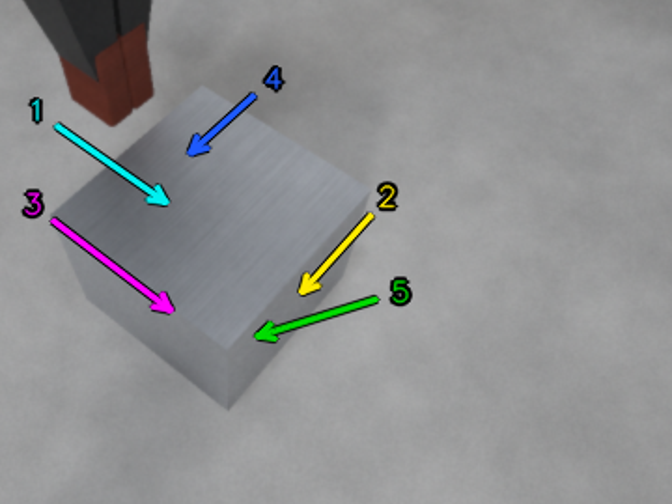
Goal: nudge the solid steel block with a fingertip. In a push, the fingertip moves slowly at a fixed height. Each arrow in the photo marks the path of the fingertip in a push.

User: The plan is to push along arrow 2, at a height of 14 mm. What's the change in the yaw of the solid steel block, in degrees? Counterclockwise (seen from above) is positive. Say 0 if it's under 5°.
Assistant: -29
